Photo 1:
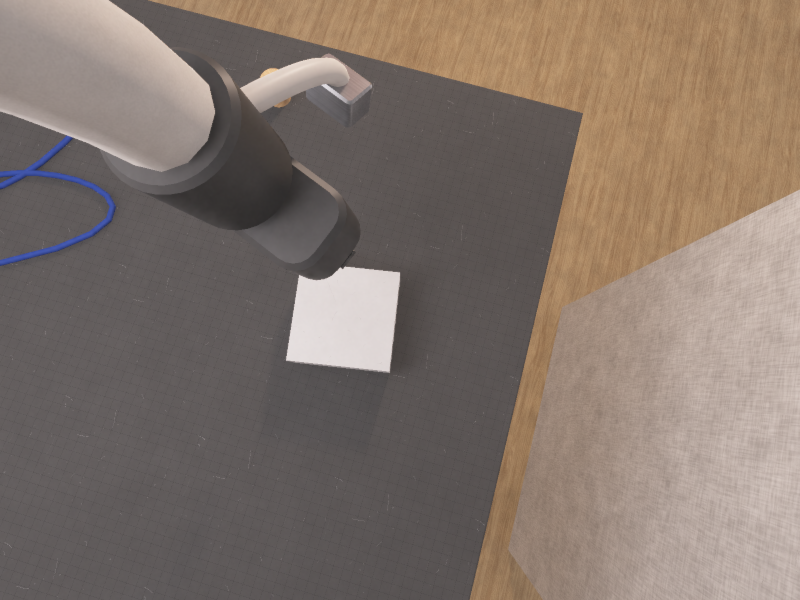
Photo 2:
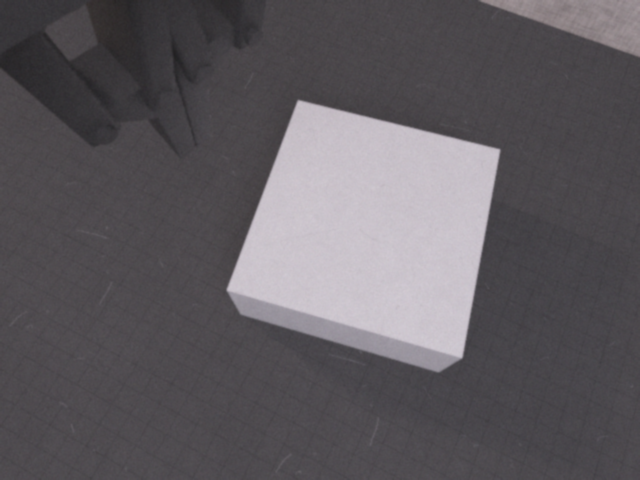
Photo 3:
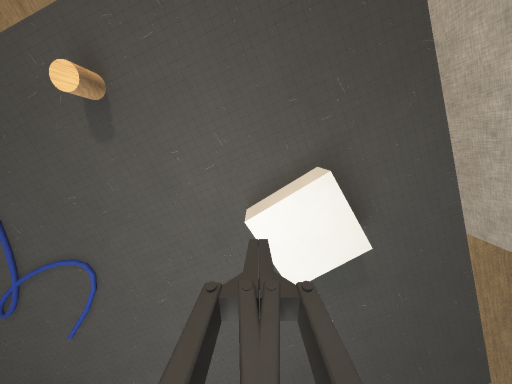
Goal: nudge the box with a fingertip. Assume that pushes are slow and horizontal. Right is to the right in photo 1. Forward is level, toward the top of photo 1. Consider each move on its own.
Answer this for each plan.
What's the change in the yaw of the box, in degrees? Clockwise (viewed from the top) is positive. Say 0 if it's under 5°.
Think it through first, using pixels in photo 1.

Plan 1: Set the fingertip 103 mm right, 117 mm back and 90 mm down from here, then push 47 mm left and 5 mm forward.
Center of mass: (346, 318)
Path: (421, 370) to (375, 365)
Looking along the push, its line passes 47 mm left of the center of mass.
Pushing on the left turns it clockwise.
Answer: 13

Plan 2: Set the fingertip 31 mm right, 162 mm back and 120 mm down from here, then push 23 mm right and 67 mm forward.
Center of mass: (346, 318)
Path: (352, 414) to (374, 351)
Looking along the push, its line passes 39 mm right of the center of mass.
Pushing on the right turns it counterclockwise.
Answer: -14
